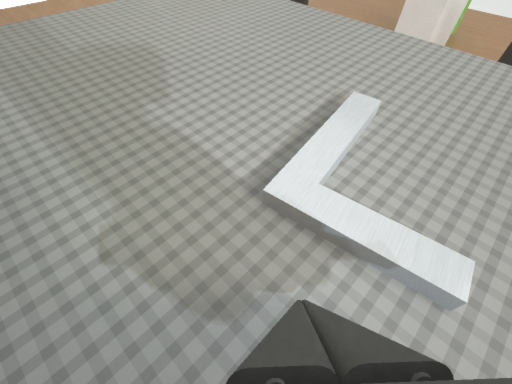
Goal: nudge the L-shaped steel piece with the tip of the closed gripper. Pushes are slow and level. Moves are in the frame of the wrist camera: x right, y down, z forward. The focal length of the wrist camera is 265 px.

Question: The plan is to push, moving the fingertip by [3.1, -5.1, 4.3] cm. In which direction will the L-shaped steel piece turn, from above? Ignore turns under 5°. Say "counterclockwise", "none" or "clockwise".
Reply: none
